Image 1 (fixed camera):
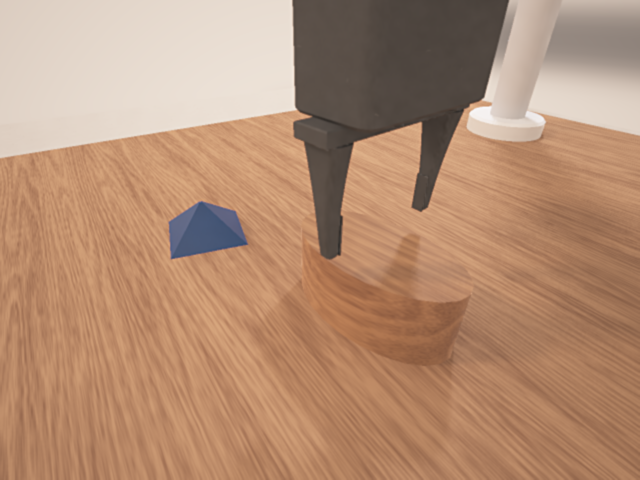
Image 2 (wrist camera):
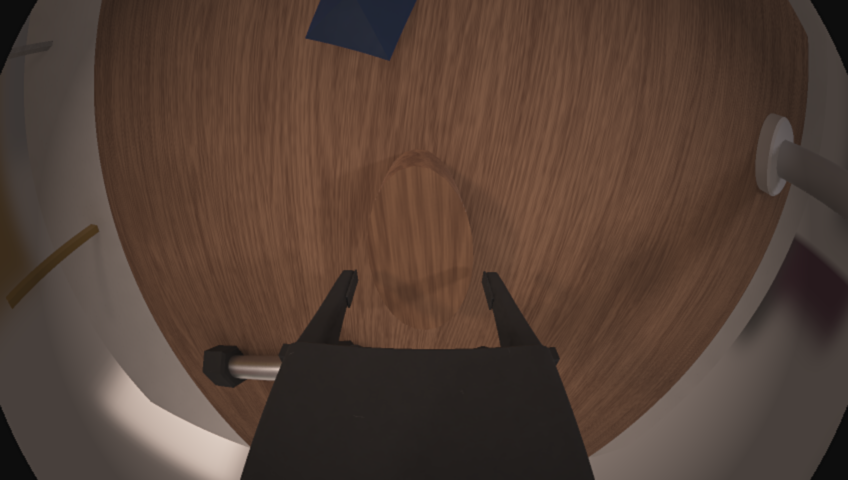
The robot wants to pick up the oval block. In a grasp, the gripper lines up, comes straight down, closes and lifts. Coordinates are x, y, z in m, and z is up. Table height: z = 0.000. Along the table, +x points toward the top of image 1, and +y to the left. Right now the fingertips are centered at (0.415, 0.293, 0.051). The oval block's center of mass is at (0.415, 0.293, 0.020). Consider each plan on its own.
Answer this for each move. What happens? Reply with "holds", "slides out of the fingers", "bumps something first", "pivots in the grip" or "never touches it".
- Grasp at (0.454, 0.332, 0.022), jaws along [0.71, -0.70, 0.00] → never touches it
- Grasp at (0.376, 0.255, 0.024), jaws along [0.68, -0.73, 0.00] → never touches it
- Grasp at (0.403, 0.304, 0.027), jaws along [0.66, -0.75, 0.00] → bumps something first
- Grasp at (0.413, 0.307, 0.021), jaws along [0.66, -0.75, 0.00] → bumps something first
